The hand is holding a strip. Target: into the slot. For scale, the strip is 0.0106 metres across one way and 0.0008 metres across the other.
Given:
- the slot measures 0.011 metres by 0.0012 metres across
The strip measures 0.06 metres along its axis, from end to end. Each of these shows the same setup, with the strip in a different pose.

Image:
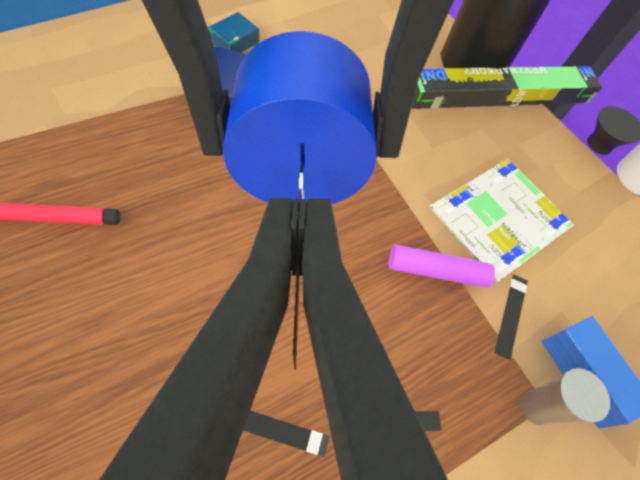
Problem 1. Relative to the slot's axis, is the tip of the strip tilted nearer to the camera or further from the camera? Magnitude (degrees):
0 deg
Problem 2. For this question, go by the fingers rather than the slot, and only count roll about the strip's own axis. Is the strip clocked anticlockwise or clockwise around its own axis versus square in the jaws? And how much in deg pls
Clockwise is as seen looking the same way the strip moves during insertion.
0 deg

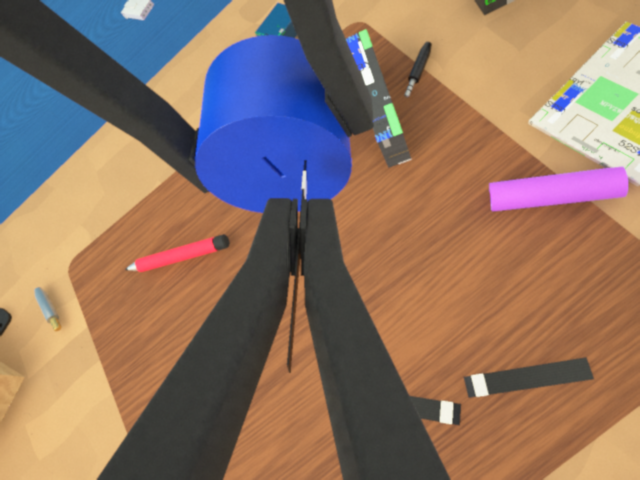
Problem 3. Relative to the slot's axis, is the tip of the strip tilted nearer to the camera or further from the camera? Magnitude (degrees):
nearer, 4 deg
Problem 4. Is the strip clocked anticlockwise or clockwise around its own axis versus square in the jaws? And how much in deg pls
0 deg

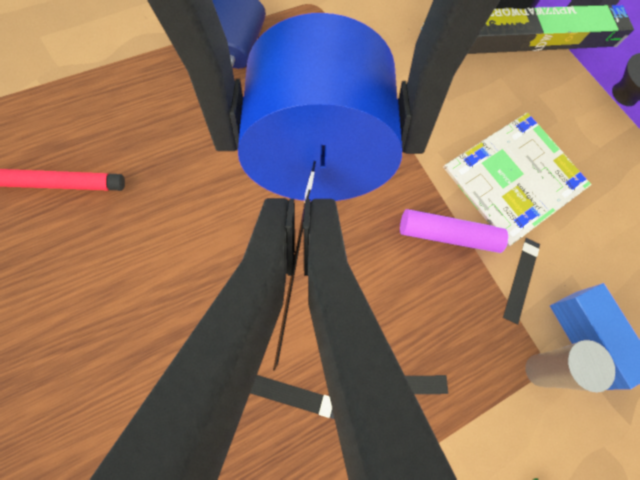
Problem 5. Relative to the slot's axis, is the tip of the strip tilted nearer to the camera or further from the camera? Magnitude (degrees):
0 deg
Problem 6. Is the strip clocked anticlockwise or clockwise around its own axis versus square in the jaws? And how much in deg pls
clockwise, 10 deg

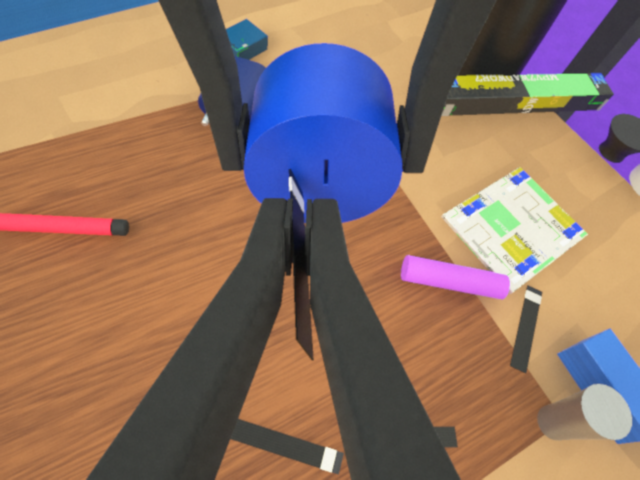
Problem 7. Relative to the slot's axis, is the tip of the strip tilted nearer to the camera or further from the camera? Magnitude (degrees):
further, 8 deg
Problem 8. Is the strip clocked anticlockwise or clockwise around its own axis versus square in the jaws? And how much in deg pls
anticlockwise, 19 deg

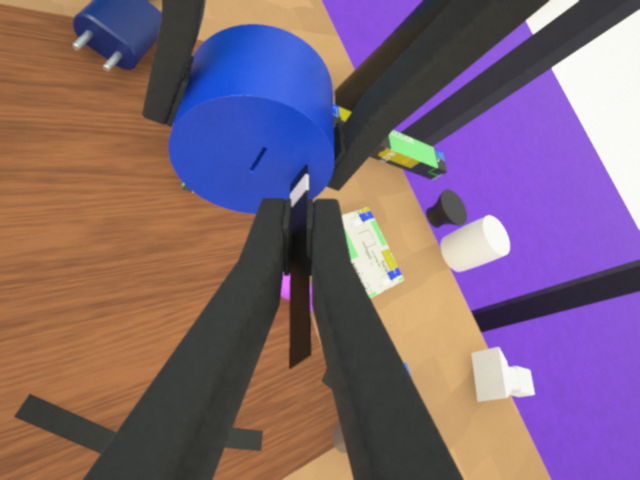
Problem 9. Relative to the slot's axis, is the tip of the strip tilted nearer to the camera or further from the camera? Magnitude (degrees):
nearer, 1 deg
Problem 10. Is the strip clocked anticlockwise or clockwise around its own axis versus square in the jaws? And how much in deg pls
clockwise, 29 deg

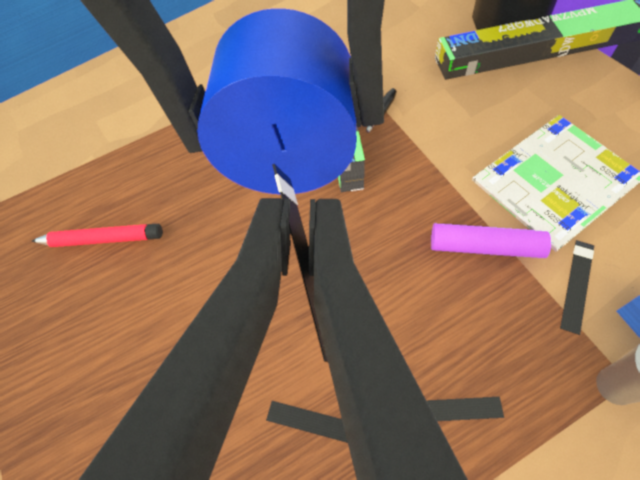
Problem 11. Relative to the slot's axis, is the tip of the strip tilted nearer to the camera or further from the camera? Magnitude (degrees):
nearer, 6 deg
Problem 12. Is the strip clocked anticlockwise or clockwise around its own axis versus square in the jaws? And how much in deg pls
anticlockwise, 25 deg

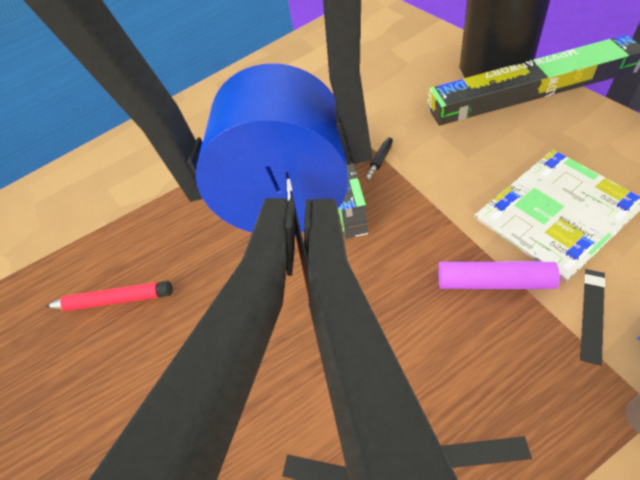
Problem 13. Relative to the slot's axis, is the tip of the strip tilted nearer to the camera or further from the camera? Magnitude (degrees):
further, 8 deg
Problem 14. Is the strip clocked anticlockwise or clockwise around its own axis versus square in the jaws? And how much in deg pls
anticlockwise, 1 deg

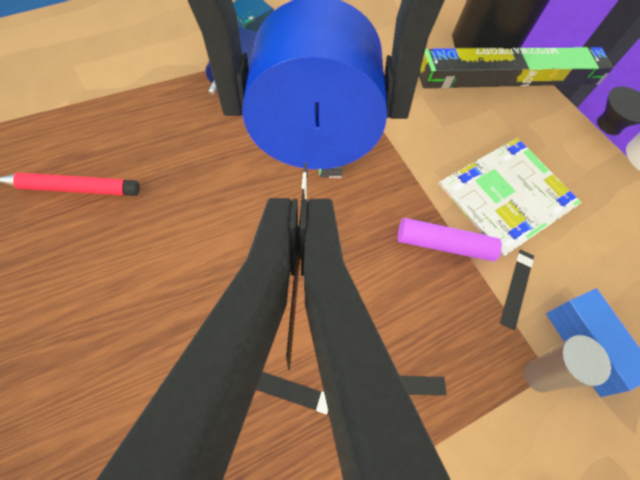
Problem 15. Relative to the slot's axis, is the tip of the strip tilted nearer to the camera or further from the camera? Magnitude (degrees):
nearer, 1 deg
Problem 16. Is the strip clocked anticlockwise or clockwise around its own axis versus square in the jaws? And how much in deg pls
0 deg
